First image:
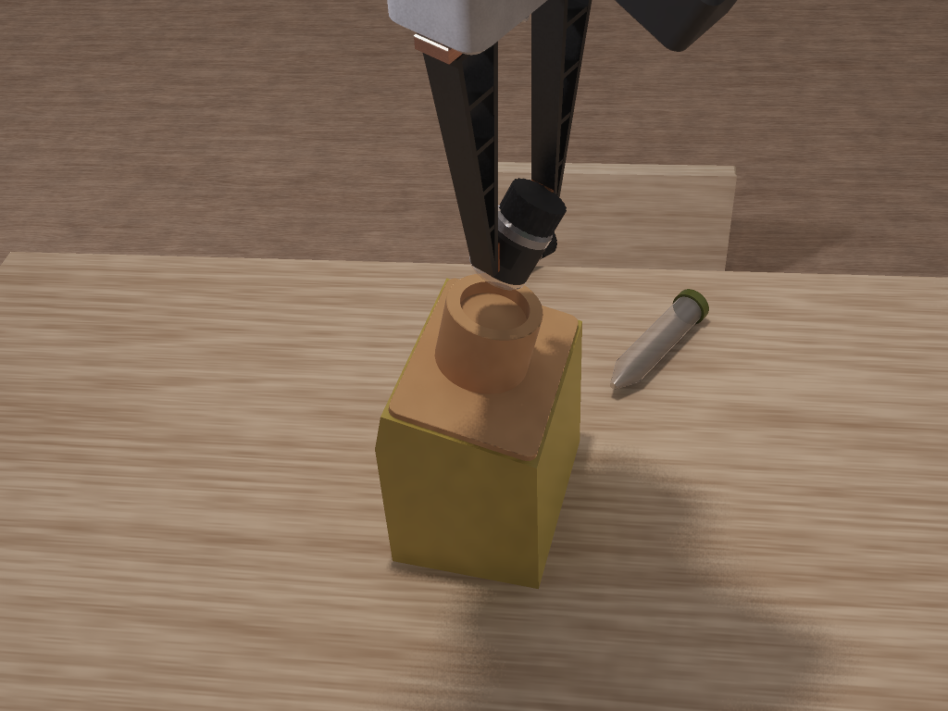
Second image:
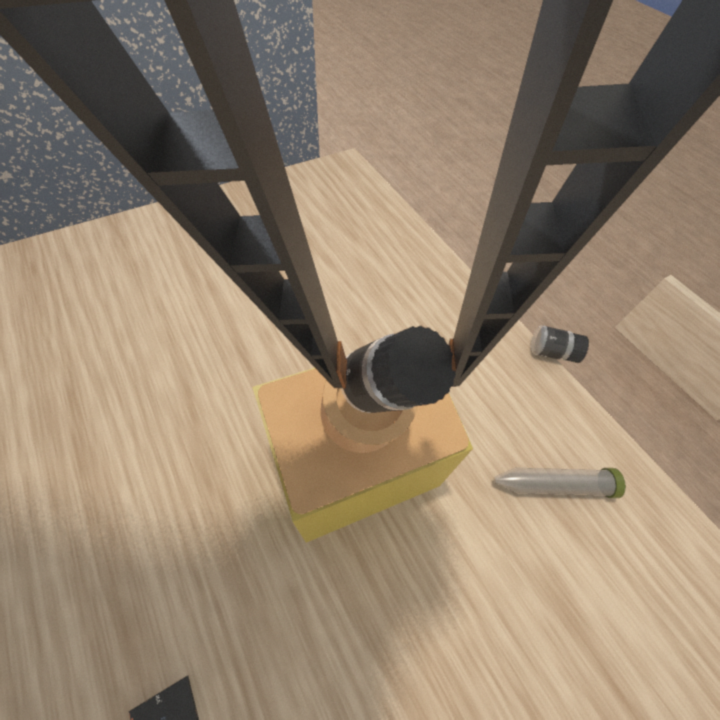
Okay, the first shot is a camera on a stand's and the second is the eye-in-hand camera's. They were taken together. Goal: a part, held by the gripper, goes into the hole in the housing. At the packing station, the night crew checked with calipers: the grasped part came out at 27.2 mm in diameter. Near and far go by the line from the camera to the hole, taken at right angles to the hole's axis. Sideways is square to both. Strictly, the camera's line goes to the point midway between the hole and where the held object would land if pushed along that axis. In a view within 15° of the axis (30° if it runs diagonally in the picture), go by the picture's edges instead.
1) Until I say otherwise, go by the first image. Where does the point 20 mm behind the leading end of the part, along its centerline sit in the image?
(516, 236)

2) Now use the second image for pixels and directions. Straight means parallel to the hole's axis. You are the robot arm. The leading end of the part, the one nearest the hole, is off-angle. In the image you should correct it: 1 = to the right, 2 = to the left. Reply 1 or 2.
1

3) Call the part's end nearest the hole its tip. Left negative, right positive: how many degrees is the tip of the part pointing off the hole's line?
-19°

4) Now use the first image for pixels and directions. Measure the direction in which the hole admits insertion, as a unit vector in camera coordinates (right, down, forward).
[-0.17, 0.70, 0.70]

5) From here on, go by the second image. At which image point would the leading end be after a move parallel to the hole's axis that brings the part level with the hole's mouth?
(361, 392)

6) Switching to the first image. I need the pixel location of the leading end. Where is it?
(495, 273)

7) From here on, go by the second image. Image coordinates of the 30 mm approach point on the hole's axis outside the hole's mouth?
(382, 378)

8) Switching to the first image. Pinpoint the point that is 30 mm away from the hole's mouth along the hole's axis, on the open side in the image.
(508, 254)

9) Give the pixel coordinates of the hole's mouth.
(495, 305)

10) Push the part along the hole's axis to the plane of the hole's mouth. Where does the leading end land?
(486, 308)

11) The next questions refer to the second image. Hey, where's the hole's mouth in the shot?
(371, 396)

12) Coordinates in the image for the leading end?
(367, 380)

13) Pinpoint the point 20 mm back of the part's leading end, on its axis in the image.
(391, 373)

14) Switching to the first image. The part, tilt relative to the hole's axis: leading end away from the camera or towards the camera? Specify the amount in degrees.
13° towards
